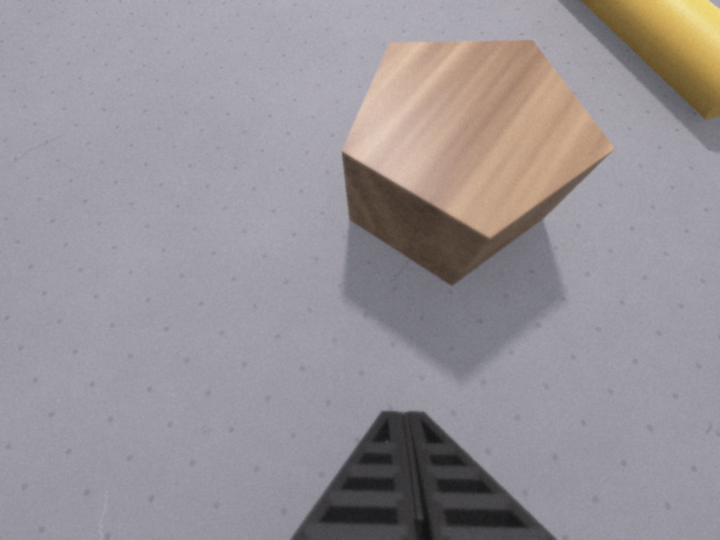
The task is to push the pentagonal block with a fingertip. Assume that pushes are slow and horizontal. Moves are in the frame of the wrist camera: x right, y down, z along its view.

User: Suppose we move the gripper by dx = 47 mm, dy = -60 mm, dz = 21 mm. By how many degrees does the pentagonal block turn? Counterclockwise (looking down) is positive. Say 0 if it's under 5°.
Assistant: 12
